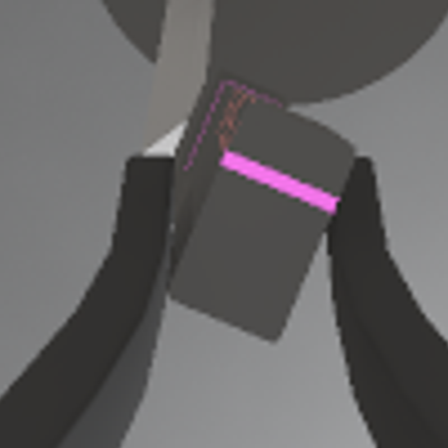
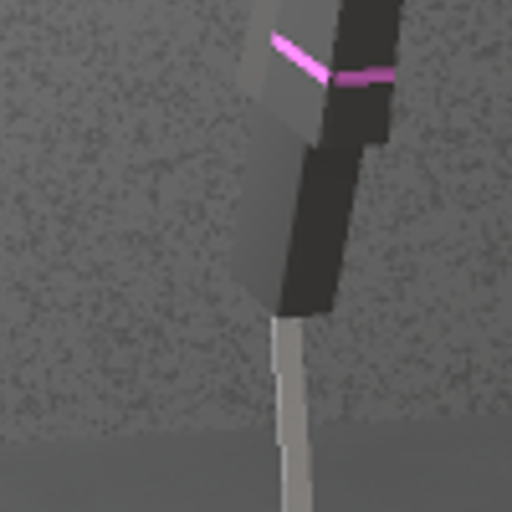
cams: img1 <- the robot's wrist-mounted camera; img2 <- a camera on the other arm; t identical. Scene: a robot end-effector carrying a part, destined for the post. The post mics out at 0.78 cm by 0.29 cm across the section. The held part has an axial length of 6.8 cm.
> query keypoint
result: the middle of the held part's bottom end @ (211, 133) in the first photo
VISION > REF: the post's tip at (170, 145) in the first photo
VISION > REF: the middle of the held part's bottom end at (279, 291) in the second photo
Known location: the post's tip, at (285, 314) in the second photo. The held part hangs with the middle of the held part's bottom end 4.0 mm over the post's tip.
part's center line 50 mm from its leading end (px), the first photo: (244, 190)
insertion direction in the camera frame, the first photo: [0.03, -0.27, 0.96]
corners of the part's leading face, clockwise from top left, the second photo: (225, 269), (281, 263), (334, 314), (277, 322)
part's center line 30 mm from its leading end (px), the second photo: (324, 23)
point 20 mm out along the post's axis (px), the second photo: (272, 135)
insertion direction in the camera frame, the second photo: [0.07, 0.97, 0.23]
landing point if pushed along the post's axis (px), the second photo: (282, 327)
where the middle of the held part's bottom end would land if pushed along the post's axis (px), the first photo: (212, 120)
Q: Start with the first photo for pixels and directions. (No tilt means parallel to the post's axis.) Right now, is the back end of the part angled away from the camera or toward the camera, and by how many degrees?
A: Toward the camera, 20.2 degrees
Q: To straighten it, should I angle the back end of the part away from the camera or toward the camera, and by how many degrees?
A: Away from the camera, 20.2 degrees
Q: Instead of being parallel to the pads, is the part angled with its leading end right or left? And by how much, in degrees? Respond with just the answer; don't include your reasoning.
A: left, 5.0°
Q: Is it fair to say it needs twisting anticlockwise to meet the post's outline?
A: No
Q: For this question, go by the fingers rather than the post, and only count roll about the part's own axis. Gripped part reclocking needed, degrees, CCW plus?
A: +23.2°
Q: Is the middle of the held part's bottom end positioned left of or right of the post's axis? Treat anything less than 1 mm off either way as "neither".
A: right
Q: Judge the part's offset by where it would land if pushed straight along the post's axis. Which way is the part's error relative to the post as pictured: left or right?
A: Right
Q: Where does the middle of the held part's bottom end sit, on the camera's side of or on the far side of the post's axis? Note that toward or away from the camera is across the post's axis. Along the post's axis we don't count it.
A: camera's side
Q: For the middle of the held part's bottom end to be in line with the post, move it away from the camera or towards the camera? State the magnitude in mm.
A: away, 4 mm
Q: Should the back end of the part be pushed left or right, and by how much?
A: Left, 3.5°
